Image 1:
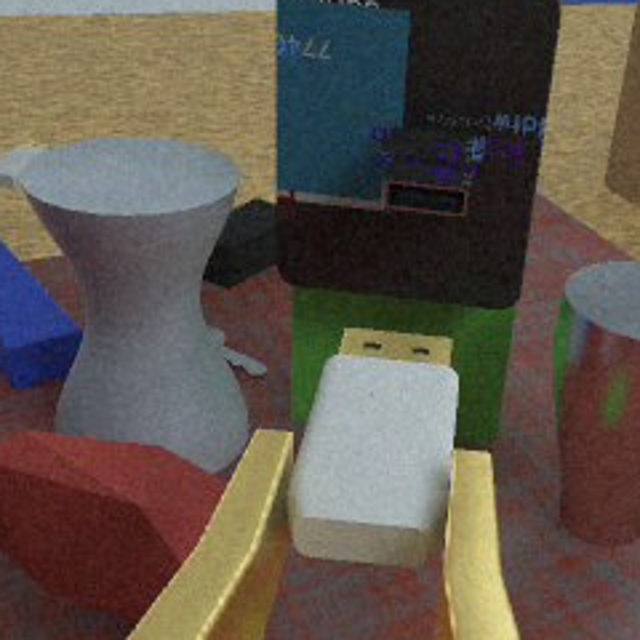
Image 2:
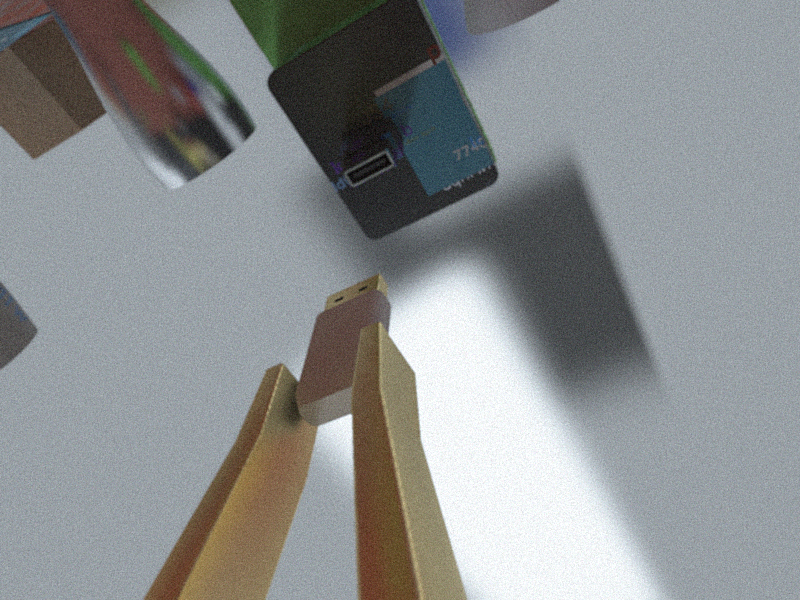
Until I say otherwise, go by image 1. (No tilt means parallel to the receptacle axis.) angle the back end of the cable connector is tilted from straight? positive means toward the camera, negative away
-2°
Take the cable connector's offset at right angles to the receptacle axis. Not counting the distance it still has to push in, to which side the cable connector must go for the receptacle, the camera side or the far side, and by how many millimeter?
To the far side, 5.3 mm.
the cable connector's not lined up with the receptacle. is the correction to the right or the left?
to the left
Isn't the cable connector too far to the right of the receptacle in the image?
Yes
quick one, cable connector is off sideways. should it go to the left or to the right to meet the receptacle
to the left
